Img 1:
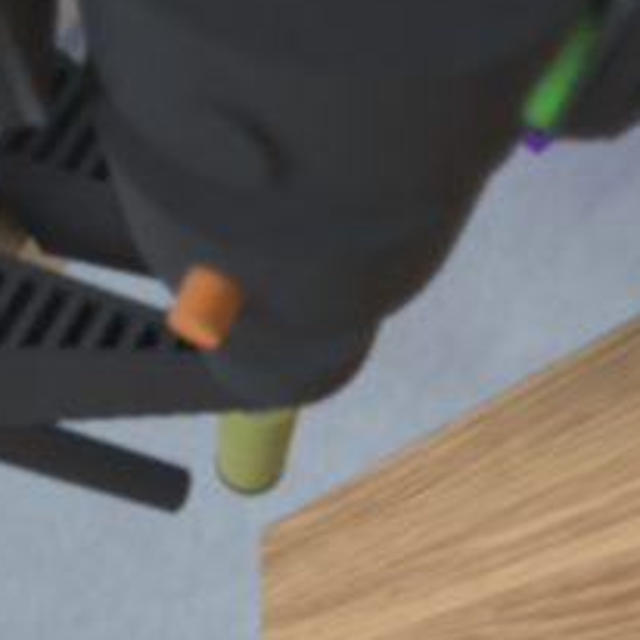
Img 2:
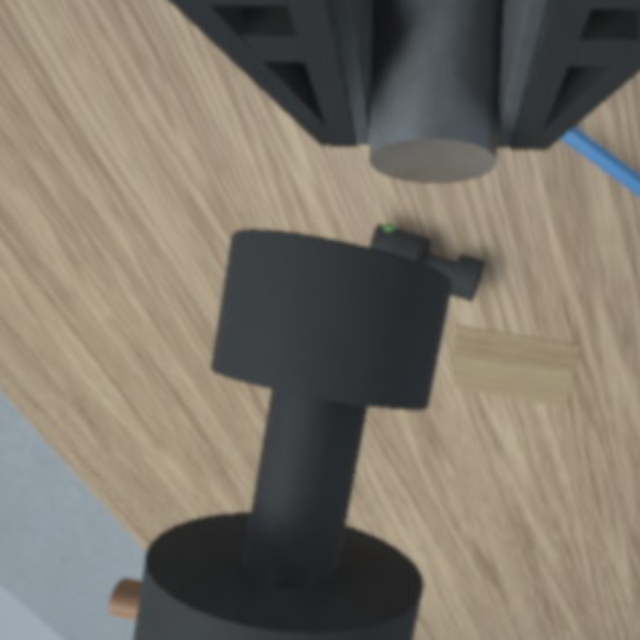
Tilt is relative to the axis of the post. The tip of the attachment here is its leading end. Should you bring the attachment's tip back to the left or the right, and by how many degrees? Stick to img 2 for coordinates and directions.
The left, 9°
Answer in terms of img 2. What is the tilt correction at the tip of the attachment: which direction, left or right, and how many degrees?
Left, 9°
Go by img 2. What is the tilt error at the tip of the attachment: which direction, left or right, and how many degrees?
Right, 9°
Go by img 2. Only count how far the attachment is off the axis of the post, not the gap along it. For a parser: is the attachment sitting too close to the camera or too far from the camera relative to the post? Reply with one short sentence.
It is too far from the camera.
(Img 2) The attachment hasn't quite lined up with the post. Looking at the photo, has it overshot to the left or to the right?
It has overshot to the left.
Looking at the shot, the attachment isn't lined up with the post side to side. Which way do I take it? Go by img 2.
Right
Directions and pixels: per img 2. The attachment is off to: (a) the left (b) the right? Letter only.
a
